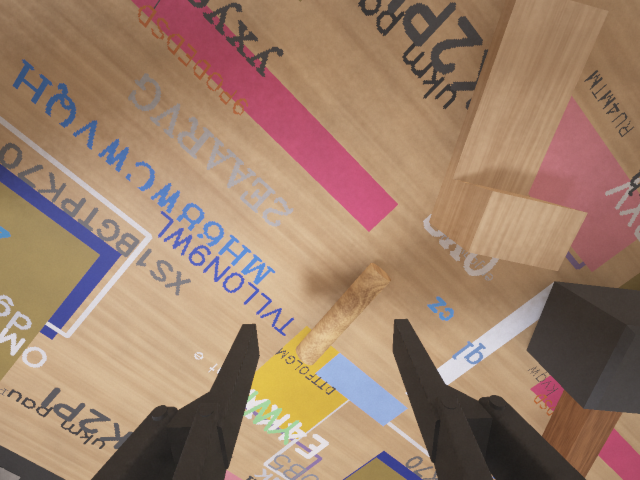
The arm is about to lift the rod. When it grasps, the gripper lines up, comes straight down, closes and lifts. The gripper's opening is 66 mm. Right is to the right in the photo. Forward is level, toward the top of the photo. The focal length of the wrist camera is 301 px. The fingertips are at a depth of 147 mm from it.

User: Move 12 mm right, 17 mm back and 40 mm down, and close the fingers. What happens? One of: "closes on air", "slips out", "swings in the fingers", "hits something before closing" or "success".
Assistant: slips out

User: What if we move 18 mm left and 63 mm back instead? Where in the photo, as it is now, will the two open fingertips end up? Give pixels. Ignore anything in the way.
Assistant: (233, 435) and (352, 431)

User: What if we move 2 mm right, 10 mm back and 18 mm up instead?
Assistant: (255, 384) and (404, 379)
